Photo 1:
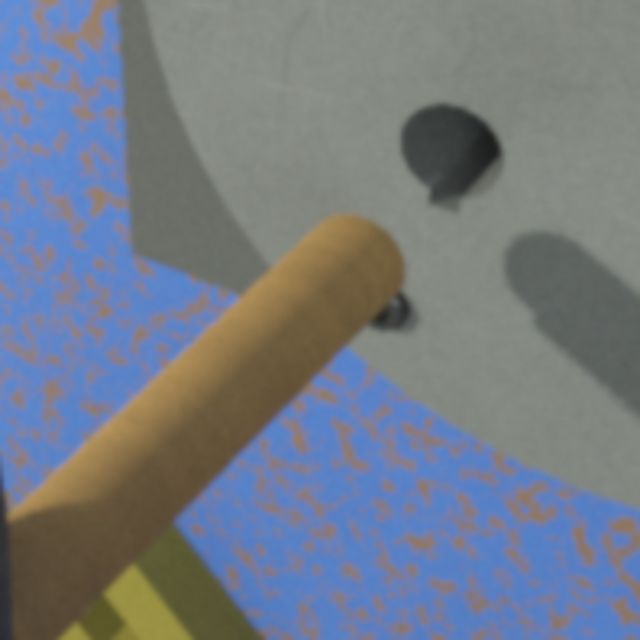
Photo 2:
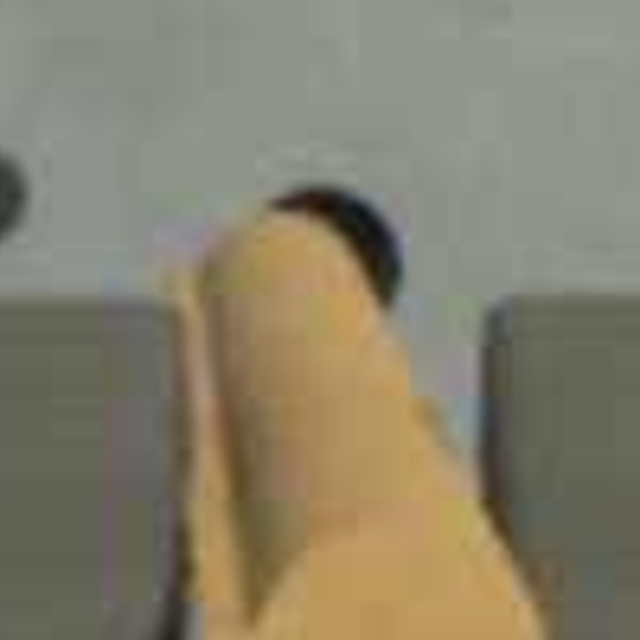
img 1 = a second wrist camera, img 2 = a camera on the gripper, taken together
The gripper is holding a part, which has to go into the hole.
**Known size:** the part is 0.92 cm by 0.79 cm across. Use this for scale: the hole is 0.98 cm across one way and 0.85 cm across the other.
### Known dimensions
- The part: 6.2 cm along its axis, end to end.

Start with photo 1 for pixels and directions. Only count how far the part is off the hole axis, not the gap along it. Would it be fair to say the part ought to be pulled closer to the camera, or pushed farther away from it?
pulled
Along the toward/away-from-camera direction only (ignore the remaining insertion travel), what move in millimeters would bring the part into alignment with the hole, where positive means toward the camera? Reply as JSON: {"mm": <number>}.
{"mm": 2.0}
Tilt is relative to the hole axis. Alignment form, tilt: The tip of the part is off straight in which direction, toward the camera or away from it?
The tip is off straight by 3° away from the camera.
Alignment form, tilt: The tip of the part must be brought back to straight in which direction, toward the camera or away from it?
The tip must be brought back 3° toward the camera.
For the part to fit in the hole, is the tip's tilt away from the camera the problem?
Yes
